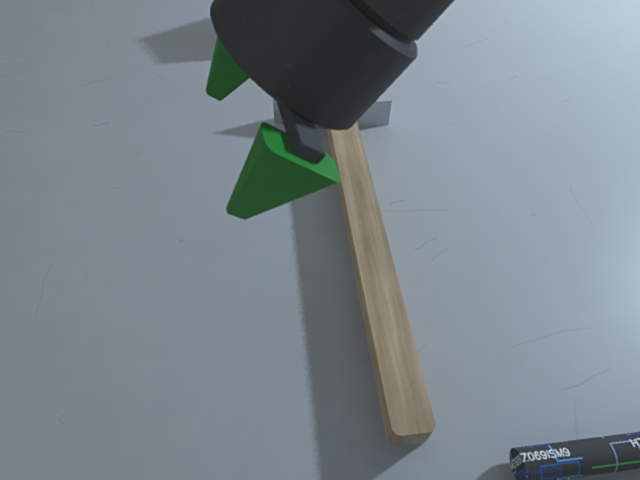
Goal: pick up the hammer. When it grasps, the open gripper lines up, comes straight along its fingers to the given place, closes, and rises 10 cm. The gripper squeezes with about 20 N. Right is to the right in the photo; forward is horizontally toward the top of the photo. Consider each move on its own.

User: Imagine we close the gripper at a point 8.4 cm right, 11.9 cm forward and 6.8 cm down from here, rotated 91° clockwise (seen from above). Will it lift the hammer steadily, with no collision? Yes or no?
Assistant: No

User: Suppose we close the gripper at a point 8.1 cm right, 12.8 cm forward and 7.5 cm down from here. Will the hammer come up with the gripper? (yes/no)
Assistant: yes

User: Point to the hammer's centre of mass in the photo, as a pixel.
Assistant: [345, 123]
